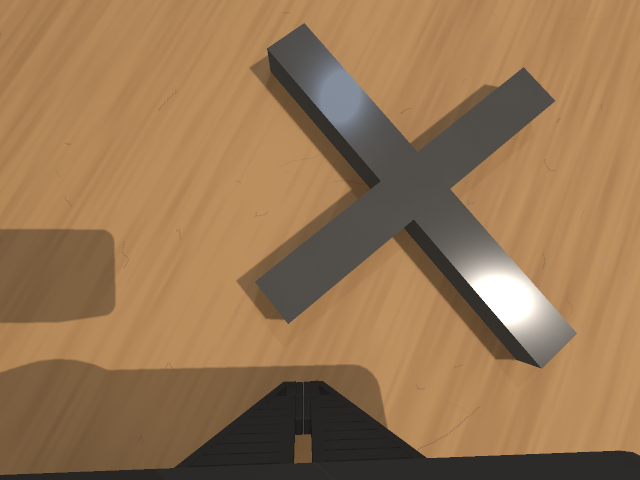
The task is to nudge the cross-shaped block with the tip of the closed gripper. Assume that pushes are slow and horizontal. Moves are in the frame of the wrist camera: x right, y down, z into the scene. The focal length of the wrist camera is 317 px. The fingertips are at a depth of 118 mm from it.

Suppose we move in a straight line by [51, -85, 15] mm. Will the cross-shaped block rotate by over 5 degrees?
No.
